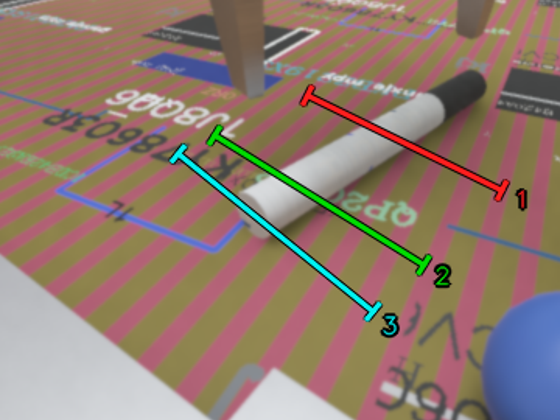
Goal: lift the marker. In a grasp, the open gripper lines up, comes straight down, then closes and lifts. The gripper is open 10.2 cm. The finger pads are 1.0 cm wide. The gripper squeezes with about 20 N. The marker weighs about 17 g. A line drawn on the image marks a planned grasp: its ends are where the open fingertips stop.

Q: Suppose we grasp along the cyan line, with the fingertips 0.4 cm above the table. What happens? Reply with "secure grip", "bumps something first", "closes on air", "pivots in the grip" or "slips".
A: secure grip
